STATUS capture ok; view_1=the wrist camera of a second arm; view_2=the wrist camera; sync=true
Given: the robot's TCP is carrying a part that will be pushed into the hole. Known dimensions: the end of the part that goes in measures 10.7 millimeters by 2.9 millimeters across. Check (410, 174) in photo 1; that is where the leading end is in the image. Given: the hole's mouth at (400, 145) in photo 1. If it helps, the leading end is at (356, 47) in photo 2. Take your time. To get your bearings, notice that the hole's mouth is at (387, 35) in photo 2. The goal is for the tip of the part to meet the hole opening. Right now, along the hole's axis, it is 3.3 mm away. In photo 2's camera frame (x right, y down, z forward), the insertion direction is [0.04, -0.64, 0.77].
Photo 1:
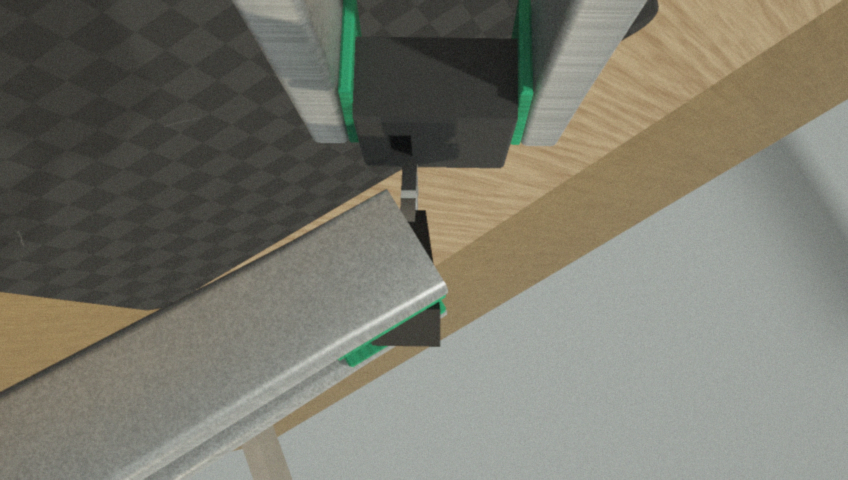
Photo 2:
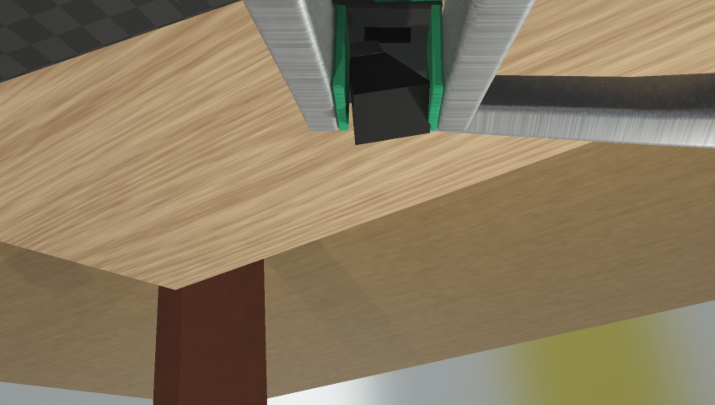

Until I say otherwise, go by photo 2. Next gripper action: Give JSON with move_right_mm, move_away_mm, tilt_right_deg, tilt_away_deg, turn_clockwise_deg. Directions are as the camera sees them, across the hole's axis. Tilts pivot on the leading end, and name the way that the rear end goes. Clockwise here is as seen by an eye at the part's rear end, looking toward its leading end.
{"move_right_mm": 7.9, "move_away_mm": -2.2, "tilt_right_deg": -17, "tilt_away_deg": 1, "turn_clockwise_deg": 1}
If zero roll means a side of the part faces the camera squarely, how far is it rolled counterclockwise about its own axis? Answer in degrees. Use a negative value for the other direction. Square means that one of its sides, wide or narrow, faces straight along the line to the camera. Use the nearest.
-24.6
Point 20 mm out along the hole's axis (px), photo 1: (397, 247)
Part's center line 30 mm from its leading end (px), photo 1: (405, 311)
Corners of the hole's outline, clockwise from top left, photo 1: (387, 135), (411, 135), (412, 155), (390, 155)
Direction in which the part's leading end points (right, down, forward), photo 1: [0.03, -0.88, 0.48]
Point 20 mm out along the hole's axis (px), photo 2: (387, 73)
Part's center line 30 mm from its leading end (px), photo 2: (389, 106)
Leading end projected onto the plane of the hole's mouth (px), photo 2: (356, 41)
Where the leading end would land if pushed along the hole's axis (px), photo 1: (411, 158)
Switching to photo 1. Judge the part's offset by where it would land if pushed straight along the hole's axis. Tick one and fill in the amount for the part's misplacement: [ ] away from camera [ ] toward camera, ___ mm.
Away from camera, 7.9 mm
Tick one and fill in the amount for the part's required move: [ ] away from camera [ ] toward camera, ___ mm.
Toward camera, 7.9 mm
